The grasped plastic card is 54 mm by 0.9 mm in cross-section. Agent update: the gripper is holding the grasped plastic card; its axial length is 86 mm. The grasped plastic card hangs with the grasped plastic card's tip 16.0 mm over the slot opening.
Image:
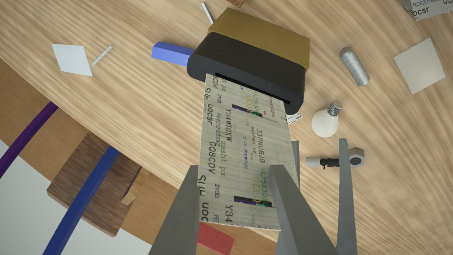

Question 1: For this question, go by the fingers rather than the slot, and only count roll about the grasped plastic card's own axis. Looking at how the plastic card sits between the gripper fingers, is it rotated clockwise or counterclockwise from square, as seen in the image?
Clockwise
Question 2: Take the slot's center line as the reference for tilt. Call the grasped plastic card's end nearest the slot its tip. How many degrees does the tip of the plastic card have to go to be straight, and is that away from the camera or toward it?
2°, away from the camera
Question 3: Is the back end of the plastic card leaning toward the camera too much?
No
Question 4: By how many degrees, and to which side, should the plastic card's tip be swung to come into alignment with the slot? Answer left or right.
17 degrees, right
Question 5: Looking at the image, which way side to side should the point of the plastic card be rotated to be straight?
Right
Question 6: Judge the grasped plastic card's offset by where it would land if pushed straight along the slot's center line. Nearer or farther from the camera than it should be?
nearer
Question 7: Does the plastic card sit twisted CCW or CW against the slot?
It sits twisted 12° CW.
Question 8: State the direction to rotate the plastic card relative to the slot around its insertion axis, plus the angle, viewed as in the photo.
counterclockwise, 12°
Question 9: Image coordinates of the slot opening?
[252, 88]
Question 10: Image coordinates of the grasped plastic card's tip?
[247, 88]
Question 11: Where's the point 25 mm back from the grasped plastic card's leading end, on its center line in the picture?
[249, 118]
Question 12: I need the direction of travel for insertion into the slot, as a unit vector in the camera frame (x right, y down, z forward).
[0.28, -0.69, 0.67]
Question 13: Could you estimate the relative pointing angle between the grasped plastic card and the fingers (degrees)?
30
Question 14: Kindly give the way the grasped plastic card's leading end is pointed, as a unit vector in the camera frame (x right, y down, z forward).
[0.00, -0.78, 0.63]
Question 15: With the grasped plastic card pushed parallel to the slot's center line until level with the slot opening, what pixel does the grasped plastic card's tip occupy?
[252, 74]
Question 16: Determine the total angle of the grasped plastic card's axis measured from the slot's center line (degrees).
17
